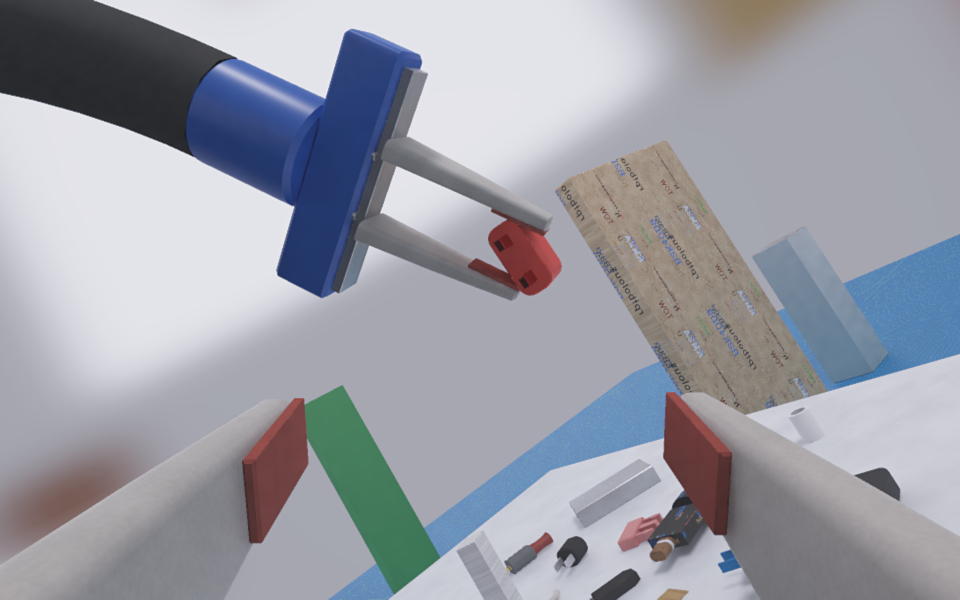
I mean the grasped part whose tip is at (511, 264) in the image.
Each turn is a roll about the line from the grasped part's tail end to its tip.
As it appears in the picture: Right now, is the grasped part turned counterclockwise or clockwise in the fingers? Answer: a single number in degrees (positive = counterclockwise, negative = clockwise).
-31
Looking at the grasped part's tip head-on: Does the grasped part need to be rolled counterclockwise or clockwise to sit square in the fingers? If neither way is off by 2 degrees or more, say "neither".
counterclockwise
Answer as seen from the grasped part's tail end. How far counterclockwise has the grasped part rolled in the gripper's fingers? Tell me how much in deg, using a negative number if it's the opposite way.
31
